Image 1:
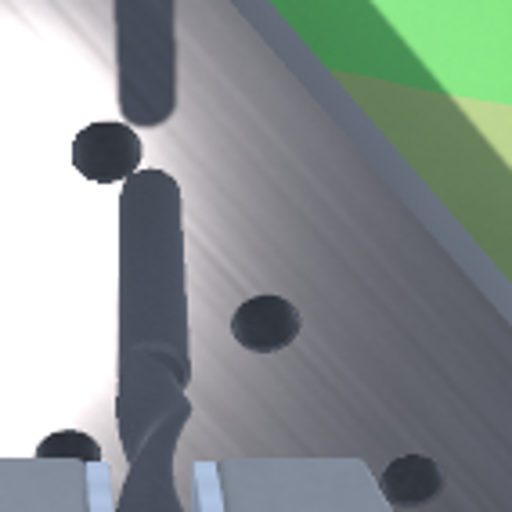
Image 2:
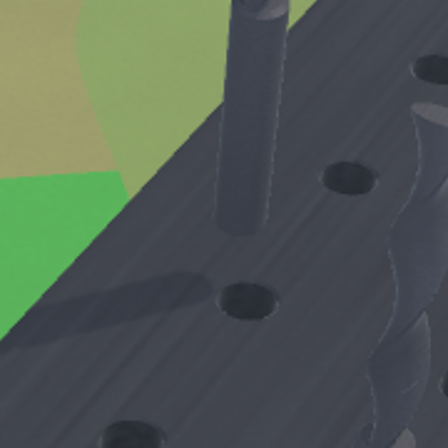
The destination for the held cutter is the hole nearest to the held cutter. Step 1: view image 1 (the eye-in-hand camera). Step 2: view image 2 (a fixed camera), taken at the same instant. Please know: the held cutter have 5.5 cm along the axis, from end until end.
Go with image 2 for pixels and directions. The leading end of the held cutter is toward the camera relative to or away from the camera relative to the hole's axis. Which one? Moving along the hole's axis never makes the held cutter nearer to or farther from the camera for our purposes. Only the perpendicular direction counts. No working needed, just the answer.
away
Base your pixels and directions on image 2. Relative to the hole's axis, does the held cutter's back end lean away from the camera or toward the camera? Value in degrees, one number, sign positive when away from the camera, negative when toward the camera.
-5
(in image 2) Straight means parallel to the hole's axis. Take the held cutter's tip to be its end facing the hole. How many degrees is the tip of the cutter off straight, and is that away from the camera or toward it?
5°, away from the camera
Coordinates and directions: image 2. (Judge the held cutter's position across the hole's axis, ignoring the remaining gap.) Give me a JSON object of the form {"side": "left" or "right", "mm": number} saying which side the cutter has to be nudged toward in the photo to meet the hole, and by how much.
{"side": "right", "mm": 1}
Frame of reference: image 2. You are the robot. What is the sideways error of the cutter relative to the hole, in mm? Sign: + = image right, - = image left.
-1 mm
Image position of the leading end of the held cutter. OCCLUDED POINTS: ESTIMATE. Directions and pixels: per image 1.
(150, 192)
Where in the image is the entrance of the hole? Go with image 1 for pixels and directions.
(106, 152)
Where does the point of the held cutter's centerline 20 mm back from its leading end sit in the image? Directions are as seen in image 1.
(152, 333)
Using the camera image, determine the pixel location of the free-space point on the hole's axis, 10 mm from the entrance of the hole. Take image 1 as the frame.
(114, 216)
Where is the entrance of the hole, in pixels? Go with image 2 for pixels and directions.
(247, 299)
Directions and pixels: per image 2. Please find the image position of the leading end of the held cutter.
(239, 221)
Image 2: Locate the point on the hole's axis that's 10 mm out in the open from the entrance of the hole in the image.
(257, 211)
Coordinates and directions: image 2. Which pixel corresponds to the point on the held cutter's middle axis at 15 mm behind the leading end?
(252, 91)
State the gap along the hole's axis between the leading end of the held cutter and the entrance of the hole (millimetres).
7
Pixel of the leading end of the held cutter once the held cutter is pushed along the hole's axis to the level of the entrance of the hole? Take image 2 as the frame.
(233, 279)
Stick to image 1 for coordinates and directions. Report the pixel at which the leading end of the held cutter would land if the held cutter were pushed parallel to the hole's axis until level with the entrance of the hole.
(143, 151)
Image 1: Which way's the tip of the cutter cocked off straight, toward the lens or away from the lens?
Away
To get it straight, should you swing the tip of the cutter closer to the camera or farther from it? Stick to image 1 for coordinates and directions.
closer
